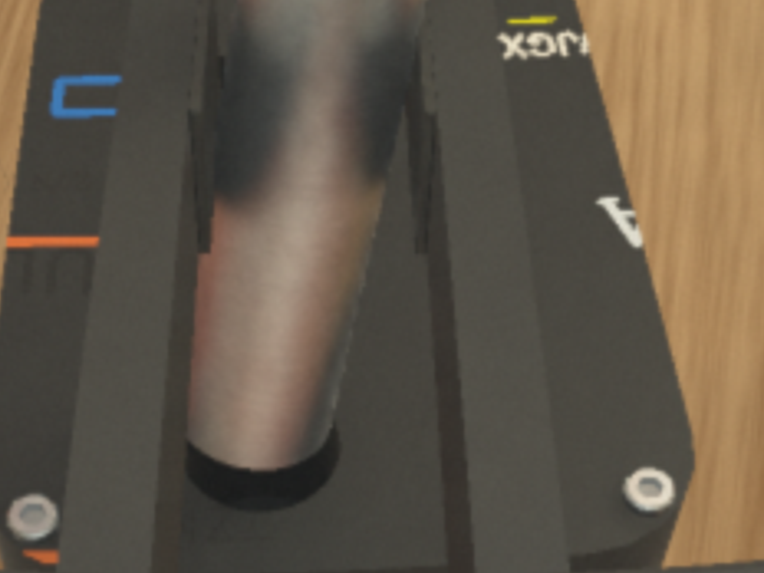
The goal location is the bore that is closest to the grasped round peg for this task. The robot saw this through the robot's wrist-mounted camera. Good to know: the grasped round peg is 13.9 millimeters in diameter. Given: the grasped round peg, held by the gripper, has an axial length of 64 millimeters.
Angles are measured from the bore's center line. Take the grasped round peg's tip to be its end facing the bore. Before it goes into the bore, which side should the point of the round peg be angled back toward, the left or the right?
It should be angled back toward the right.

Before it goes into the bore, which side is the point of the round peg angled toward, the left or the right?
It's angled toward the left.

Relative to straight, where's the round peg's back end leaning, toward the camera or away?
It's leaning away from the camera.

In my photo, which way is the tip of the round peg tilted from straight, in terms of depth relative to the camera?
Toward the camera

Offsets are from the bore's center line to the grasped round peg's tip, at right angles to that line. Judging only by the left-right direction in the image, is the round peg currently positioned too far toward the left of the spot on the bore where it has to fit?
Yes

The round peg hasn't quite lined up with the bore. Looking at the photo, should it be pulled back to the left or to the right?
It should be pulled back to the right.
